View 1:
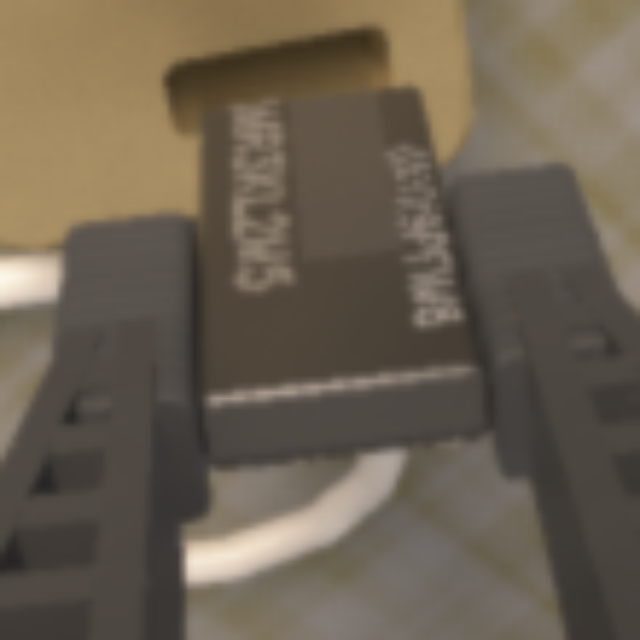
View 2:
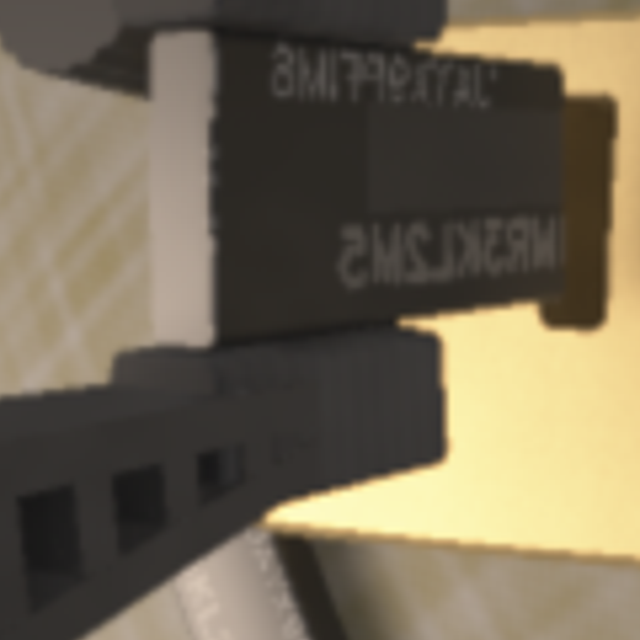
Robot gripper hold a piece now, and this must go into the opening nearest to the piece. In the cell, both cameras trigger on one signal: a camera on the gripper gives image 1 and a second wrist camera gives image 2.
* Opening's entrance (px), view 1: (279, 81)
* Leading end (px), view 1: (313, 128)
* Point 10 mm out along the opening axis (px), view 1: (296, 125)
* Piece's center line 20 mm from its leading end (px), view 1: (325, 234)
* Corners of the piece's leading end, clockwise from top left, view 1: (197, 109), (421, 82), (427, 147), (208, 173)
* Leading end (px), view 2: (534, 182)
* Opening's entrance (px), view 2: (576, 211)
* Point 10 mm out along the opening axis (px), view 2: (522, 200)
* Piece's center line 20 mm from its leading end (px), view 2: (406, 184)
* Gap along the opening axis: 9.5 mm
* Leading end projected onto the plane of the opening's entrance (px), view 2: (585, 193)
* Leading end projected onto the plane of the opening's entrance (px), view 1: (297, 86)
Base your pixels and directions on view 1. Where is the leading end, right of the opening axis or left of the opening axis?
Right
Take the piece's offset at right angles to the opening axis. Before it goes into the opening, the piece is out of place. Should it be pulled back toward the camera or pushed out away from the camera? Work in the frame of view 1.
Pulled back
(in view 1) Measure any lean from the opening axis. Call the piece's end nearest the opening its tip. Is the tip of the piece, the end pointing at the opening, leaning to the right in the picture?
Yes
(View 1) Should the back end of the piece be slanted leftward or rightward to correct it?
It should be slanted rightward.
